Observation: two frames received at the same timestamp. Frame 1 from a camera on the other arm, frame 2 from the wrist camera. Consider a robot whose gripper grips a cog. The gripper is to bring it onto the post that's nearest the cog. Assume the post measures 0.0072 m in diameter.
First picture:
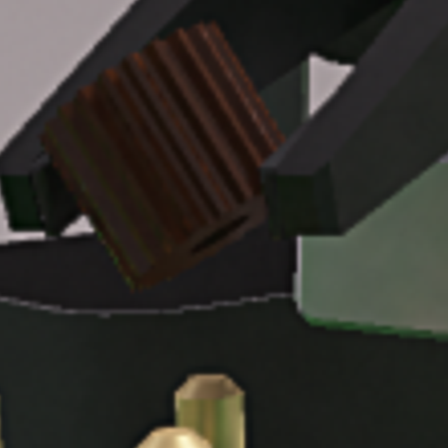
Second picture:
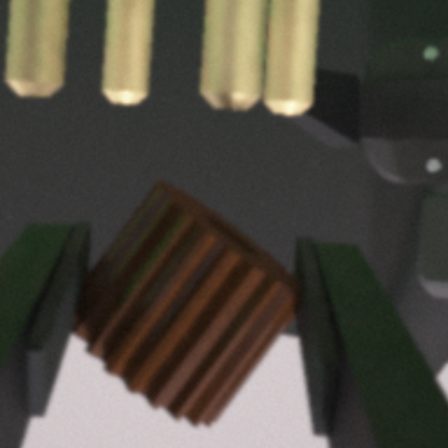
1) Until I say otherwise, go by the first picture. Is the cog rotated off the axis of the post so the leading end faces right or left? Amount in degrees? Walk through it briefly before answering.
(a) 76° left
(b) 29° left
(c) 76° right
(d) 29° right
Leading end at (219, 234)
10 mm back along its center line: (168, 151)
If it were straight, that would be at (214, 135)
The difference has a component of 46.8 px left
At about 9.62 px/mm, that's 46.8 / 9.62 = 4.9 mm
Its back end leans asin(4.9 / 10) = 29° that way, so its leading end points right
Answer: d
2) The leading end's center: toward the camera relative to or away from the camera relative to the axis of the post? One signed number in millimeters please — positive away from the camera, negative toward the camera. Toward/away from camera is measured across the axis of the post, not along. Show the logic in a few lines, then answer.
The first picture: leading end at (219, 234), post at (208, 377)
The second picture: leading end at (233, 236), post at (230, 108)
Let g be the gap along the axis, d the offset away from the first picture's camera, and s the offset to the right in the first picture
s ≈ 2.0 mm
In the first picture it looks 14.7 mm out along the axis: 0.98 g + 0.18 d = 14.7
In the second picture it looks 1.3 mm across the axis (right is positive): -0.43 d + 0.9 s = 1.3
Solving: g = 14.8 mm, d = 1.2 mm
Answer: 1.2
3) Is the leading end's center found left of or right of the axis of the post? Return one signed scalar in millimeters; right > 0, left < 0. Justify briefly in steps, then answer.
Leading end at (219, 234), post at (208, 377)
Gap along the axis ≈ 14.8 mm
Pushed straight on, it lands at (226, 375)
Its miss has a component of 18.3 px right
Scale that way ≈ 9.29 px/mm
Offset = 18.3 / 9.29 = 2.0 mm
Answer: 2.0
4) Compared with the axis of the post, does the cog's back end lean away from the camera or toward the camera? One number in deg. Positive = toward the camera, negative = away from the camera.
-16
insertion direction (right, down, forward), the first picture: [0.03, 0.94, 0.35]
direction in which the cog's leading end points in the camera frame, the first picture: [0.53, 0.85, 0.09]
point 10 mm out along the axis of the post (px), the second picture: (224, 192)
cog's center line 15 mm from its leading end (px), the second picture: (156, 340)
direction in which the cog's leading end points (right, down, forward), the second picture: [0.60, -0.80, -0.01]
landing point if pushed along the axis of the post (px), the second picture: (241, 108)
